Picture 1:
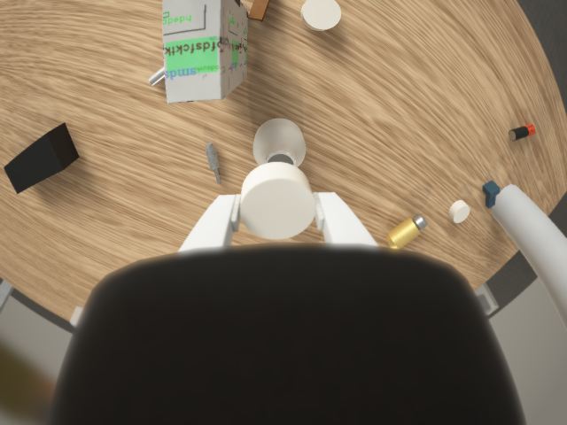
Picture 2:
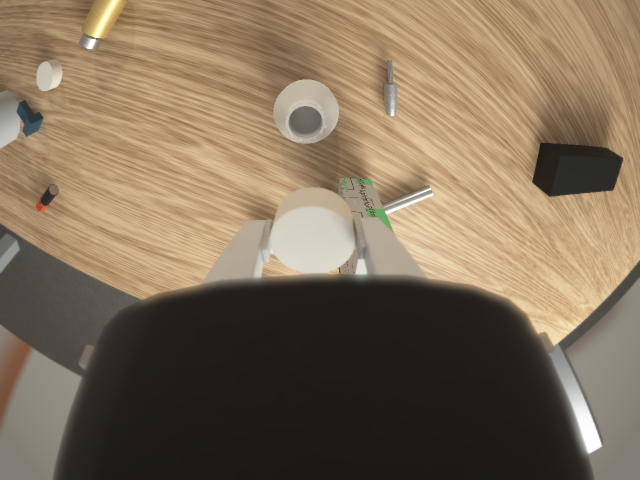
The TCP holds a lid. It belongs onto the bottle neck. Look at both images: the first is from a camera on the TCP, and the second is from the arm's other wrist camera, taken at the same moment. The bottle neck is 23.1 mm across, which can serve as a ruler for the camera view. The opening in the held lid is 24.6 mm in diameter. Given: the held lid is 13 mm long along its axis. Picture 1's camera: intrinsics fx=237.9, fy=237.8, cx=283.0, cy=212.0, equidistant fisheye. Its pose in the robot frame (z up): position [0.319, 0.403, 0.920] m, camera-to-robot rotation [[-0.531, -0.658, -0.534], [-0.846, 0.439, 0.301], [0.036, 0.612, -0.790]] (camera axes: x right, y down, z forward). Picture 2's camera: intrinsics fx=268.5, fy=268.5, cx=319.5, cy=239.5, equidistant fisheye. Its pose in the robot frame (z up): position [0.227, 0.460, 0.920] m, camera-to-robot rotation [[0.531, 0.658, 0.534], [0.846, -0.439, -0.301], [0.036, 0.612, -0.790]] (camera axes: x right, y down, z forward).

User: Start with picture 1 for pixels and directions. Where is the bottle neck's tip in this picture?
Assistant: (280,166)
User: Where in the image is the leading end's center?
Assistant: (275,192)
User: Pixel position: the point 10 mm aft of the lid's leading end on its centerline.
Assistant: (277,206)
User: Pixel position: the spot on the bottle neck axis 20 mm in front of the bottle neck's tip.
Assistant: (281,180)
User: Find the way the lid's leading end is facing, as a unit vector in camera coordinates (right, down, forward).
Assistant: [-0.09, -0.61, 0.79]
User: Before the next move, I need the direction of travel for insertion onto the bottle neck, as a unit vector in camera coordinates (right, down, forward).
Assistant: [-0.04, -0.61, 0.79]
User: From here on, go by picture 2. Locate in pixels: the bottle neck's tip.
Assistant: (305,122)
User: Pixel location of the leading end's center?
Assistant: (313,221)
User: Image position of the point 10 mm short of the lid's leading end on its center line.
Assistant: (312,237)
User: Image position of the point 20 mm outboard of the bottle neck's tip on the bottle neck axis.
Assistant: (305,131)
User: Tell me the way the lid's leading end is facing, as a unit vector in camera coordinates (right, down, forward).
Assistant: [0.02, -0.61, 0.79]
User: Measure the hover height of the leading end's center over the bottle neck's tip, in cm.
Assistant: 6.7 cm
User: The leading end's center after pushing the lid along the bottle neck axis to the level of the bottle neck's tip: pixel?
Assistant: (312,157)
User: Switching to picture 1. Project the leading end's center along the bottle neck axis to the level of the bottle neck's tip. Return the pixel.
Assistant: (275,137)
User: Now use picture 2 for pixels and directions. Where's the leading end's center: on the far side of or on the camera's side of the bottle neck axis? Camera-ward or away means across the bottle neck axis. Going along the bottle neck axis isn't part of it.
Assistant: Far side
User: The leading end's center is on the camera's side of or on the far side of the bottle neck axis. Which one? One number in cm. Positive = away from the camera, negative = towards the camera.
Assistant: 2.1
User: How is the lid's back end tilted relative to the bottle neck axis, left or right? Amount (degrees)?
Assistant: Left, 3 deg
